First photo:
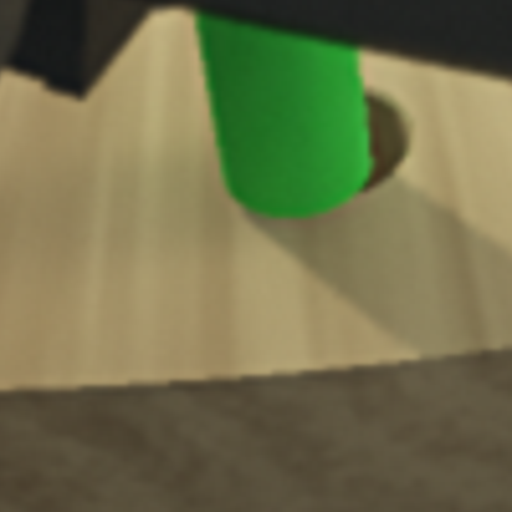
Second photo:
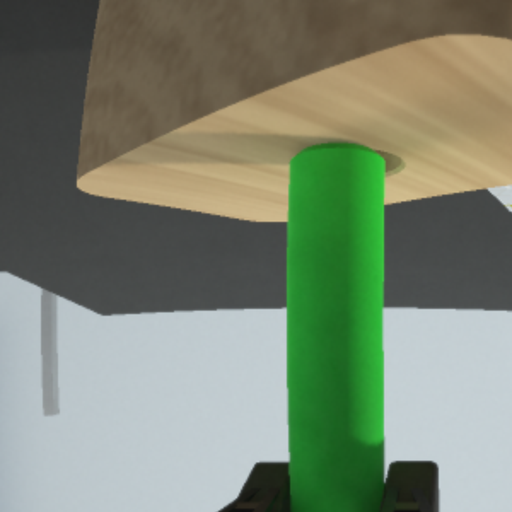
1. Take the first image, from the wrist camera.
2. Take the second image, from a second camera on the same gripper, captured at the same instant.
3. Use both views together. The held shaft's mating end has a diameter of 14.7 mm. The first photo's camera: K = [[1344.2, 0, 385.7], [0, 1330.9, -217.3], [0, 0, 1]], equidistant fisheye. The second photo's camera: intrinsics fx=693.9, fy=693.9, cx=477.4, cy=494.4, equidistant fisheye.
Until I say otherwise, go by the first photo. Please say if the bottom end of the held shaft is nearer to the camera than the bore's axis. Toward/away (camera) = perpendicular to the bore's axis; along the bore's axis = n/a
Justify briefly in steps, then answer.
The first photo: tip at (297, 177), bore at (323, 137)
The second photo: tip at (337, 154), bore at (347, 165)
Let g be the gap along the axis, d the offset away from the first photo's camera, and s the offset to the right in the first photo
s ≈ -3.1 mm
In the first photo it looks -3.7 mm out along the axis: 0.75 g + 0.66 d + 0.01 s = -3.7
In the second photo it looks -1.5 mm across the axis (right is positive): 0.67 d - 0.74 s = -1.5
Solving: g = 0.1 mm, d = -5.7 mm
Final answer: Yes

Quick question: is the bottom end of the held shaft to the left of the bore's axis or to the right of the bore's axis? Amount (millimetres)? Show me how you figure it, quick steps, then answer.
Tip at (297, 177), bore at (323, 137)
Gap along the axis ≈ 0.1 mm
Pushed straight in, it lands at (297, 178)
Its miss has a component of 30.7 px to the left
Scale that way ≈ 9.92 px/mm
Offset = 30.7 / 9.92 = 3.1 mm
Final answer: Left, 3.1 mm
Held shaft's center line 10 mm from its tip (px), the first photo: (286, 101)
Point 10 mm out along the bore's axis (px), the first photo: (314, 62)
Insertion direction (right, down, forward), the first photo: [0.06, 0.90, 0.44]
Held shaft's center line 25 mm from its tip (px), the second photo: (334, 312)
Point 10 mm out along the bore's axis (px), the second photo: (345, 223)
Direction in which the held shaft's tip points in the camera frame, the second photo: [0.00, -0.99, -0.17]
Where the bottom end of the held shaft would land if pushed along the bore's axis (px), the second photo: (337, 153)

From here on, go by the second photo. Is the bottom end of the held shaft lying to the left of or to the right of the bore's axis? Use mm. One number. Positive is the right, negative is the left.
-1.6

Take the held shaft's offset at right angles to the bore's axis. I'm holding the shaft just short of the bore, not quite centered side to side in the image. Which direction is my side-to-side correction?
Rightward.
